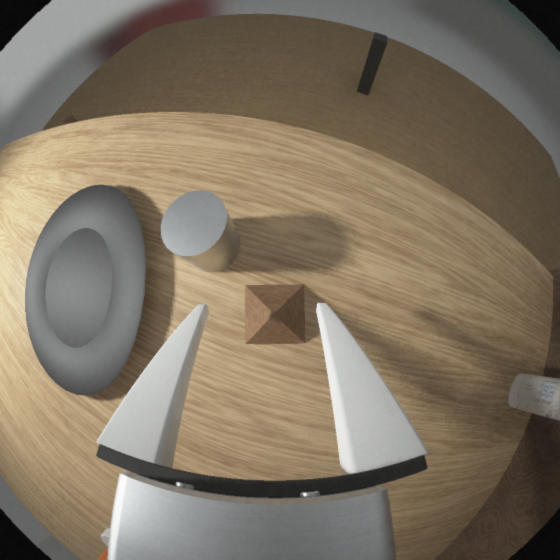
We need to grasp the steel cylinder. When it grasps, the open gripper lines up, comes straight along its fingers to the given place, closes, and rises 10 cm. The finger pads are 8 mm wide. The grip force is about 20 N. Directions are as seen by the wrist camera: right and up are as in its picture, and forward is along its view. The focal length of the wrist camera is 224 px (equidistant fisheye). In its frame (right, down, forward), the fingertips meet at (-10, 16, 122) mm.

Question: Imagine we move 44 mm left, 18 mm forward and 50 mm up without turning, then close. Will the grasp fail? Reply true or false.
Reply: false

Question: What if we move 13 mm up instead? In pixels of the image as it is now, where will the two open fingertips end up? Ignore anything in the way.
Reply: (207, 284) and (317, 282)

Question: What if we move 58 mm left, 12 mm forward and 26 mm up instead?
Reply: (137, 266) and (218, 262)
